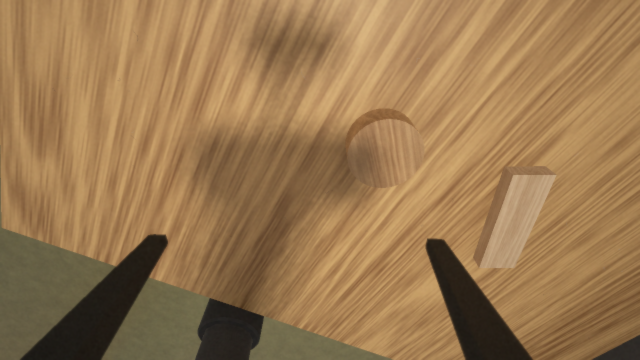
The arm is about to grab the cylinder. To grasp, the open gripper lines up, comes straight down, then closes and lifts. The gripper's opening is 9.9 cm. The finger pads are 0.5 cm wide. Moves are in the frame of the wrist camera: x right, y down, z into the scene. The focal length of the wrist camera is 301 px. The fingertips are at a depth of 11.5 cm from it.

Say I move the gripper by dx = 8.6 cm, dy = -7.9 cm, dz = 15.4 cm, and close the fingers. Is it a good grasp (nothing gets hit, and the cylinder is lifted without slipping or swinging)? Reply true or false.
false

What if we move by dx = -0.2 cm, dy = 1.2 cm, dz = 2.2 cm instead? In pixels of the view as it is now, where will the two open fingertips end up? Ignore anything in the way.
(186, 254) and (404, 257)

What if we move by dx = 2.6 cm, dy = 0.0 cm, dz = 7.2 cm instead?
(267, 215) and (426, 218)

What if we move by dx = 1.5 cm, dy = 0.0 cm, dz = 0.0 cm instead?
(205, 238) and (465, 242)

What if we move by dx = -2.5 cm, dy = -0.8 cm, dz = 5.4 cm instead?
(172, 204) and (348, 207)

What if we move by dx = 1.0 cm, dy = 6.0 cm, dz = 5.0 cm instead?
(231, 329) and (411, 332)

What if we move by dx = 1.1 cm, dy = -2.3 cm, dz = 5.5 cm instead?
(236, 178) and (412, 180)

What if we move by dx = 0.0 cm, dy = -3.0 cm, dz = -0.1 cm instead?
(165, 158) and (427, 162)

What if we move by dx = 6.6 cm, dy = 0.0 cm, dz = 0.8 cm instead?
(337, 234) and (581, 238)
